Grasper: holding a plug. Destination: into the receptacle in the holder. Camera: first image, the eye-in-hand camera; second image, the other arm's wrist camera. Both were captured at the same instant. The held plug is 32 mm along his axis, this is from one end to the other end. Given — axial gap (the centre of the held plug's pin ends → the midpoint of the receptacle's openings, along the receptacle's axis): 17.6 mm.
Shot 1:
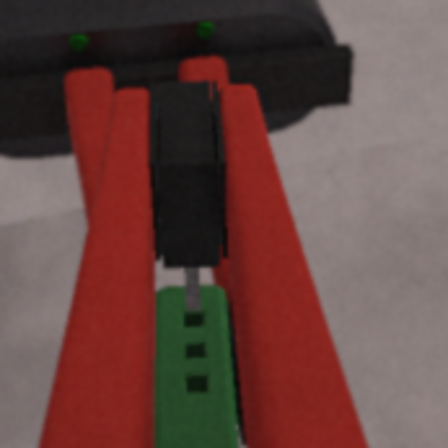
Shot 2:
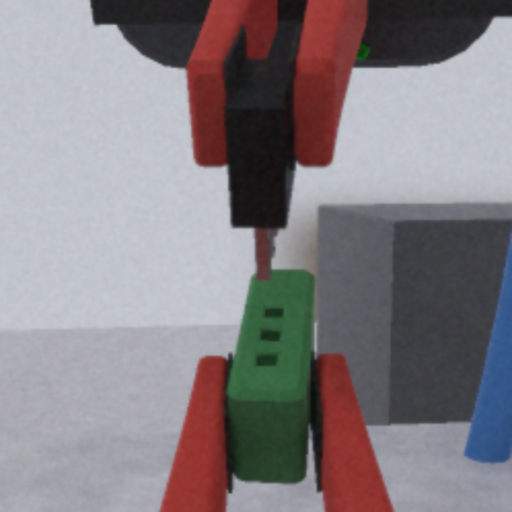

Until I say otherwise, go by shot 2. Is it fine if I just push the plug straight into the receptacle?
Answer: Yes. It's lined up and straight, so guide it straight in.
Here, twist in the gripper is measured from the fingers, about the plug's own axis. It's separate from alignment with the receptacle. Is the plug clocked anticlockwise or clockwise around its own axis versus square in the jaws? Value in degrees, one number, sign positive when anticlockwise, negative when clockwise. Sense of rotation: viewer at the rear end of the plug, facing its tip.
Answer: 0
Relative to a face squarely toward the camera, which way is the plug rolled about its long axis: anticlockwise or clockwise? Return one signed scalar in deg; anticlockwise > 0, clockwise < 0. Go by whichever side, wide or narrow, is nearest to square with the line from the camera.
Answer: -6
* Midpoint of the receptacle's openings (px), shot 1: (194, 348)
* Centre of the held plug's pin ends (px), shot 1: (191, 273)
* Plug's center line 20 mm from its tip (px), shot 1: (187, 178)
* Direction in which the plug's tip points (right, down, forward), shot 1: [0.05, 0.89, 0.44]
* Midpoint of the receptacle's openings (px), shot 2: (270, 333)
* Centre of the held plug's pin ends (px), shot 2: (268, 254)
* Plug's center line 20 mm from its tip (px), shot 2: (264, 149)
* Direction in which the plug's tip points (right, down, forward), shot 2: [0.04, 0.83, 0.56]
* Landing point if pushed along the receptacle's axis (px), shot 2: (270, 333)
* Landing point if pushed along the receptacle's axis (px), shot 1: (194, 348)
